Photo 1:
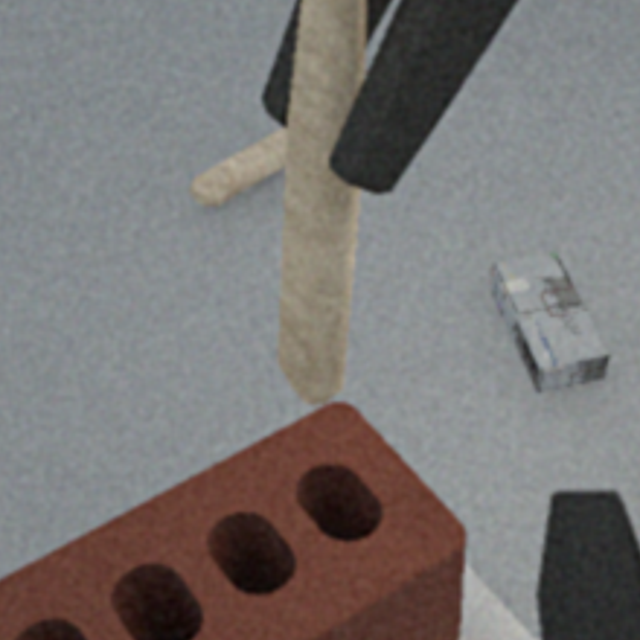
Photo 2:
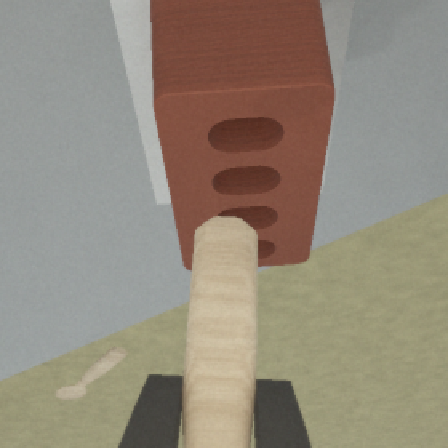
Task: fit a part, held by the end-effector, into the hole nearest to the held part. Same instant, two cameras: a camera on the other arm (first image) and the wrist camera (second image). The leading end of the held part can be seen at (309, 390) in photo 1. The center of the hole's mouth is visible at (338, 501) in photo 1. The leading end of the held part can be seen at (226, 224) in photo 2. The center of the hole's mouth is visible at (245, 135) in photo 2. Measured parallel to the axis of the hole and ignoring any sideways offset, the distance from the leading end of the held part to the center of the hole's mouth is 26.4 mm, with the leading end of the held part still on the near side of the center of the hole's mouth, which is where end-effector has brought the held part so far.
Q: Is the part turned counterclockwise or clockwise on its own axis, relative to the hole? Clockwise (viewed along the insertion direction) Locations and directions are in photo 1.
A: Clockwise
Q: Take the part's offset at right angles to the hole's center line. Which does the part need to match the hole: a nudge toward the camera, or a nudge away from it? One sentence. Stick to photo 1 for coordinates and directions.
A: It needs a nudge toward the camera.
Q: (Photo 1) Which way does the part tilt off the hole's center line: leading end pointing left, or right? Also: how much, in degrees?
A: Left, 8 degrees
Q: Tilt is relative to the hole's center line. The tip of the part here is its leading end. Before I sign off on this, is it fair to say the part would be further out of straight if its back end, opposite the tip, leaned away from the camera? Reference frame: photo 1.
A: Yes
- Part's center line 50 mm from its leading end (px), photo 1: (325, 128)
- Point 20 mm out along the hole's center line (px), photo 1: (333, 435)
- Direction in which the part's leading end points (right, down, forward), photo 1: [-0.12, 0.78, 0.61]
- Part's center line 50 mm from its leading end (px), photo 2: (218, 404)
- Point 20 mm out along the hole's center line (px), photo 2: (251, 199)
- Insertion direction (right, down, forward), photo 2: [-0.07, -0.92, 0.39]
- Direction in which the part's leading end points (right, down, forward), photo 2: [0.02, -0.82, 0.57]
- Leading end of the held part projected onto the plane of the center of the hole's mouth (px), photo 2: (220, 137)
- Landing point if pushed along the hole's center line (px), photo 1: (318, 479)
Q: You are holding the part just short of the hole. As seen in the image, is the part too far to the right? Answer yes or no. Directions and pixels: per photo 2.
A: No
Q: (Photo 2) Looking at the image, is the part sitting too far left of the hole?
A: Yes
